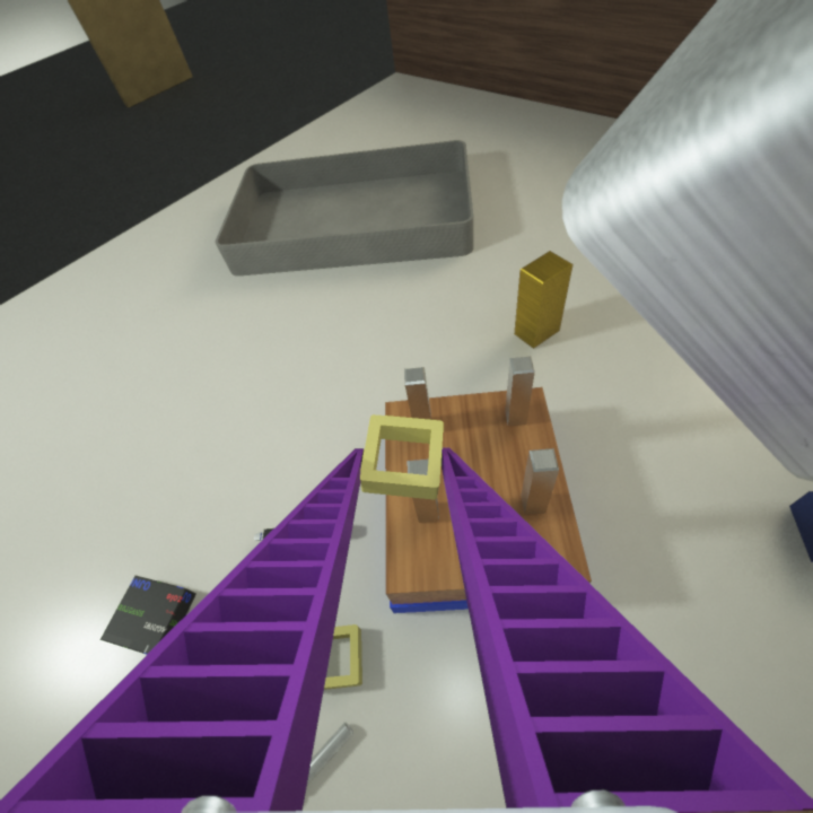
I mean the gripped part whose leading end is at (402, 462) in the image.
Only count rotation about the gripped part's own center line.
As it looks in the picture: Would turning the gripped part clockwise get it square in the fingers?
No
